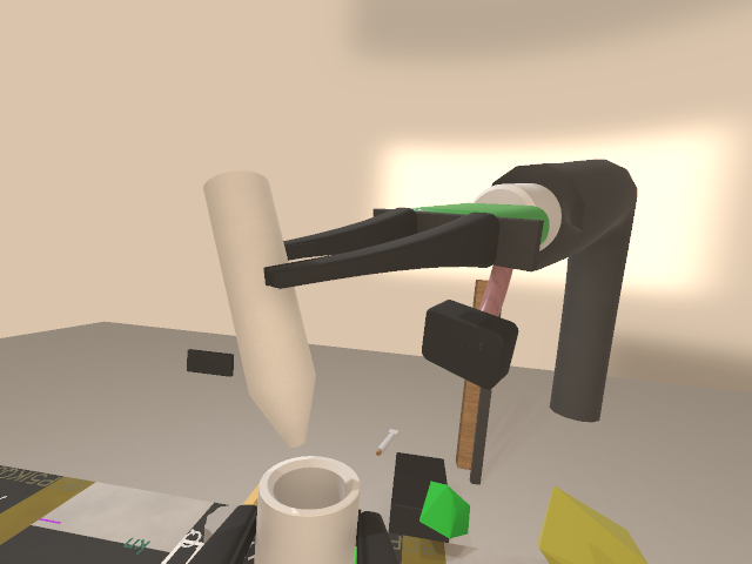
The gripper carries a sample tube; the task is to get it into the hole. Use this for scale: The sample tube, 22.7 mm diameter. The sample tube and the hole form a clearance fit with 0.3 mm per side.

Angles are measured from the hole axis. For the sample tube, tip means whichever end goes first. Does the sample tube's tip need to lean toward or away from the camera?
It needs to lean away from the camera.
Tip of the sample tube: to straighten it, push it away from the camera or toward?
Away
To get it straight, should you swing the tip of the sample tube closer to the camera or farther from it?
farther
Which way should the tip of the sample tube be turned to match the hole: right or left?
Left
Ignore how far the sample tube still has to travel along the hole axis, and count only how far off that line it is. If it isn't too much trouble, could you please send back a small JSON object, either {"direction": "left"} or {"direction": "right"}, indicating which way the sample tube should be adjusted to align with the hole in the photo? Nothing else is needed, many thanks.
{"direction": "right"}
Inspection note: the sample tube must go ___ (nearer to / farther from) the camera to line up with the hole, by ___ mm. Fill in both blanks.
Nearer to, 6.8 mm
